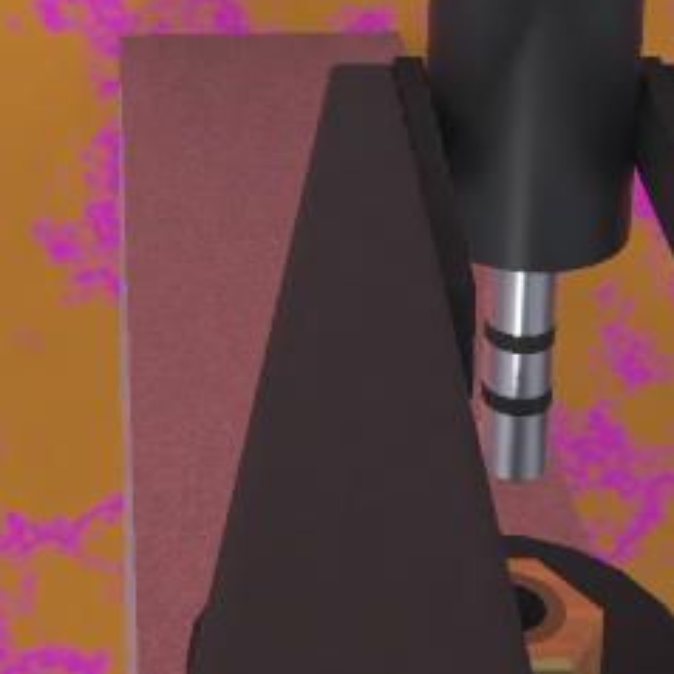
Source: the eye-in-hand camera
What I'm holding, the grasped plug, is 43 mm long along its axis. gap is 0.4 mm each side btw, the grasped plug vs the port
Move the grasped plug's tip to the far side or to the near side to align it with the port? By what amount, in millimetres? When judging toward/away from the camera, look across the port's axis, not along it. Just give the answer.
far side, 0.1 mm
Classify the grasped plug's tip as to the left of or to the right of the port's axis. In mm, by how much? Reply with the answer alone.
0.0 mm
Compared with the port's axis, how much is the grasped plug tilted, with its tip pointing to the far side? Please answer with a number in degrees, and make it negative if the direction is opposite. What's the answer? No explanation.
1
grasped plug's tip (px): x=513, y=469
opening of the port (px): x=505, y=607
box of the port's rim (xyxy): [464, 582, 546, 633]
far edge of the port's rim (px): x=507, y=583
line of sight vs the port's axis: 55 deg
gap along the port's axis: 8.1 mm
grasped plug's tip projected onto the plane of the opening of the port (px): x=506, y=608
